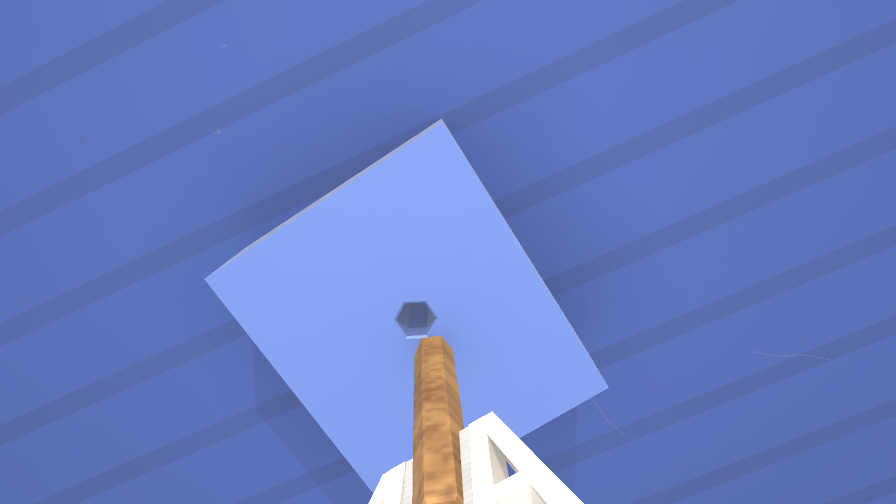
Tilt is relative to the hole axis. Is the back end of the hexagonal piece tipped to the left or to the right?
right

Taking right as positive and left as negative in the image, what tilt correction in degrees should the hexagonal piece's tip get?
2°

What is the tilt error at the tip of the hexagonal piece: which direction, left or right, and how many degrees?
Left, 2°

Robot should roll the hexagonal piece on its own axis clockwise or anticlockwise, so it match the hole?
clockwise

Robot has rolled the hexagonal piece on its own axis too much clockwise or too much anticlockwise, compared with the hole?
anticlockwise

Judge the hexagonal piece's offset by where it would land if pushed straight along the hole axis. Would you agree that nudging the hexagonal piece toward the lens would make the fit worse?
No

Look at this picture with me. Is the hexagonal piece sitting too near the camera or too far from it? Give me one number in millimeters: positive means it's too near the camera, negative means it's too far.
-8.0 mm

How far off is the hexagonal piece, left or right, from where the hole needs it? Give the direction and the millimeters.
4.8 mm right
